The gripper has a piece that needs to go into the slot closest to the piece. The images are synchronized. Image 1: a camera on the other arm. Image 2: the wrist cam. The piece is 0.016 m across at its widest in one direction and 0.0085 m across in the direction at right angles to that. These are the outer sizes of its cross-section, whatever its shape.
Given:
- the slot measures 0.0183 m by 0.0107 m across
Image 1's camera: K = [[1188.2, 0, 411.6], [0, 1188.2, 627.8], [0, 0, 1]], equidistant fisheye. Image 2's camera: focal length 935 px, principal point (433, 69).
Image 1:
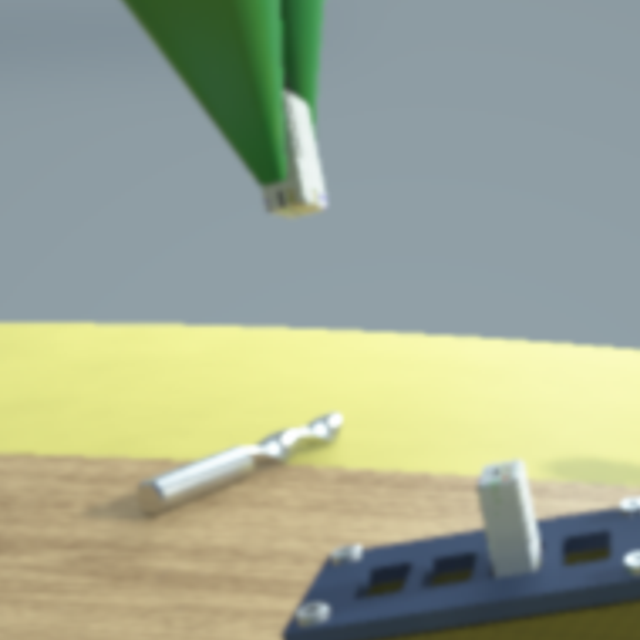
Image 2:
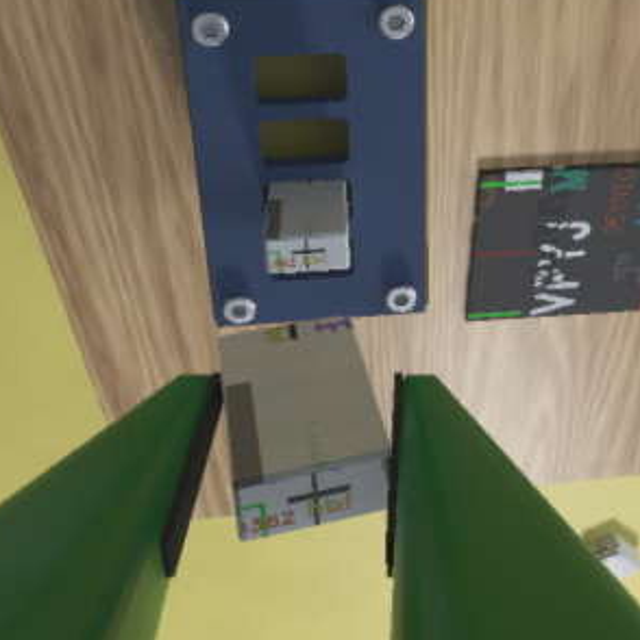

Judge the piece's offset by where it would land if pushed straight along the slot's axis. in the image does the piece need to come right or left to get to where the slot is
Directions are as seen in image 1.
left
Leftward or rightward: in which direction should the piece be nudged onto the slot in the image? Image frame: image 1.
Leftward
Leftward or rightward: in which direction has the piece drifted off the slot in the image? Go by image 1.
Rightward
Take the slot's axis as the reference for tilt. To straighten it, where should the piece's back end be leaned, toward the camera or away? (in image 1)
It should be leaned toward the camera.
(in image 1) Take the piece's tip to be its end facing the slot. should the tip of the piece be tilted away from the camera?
yes
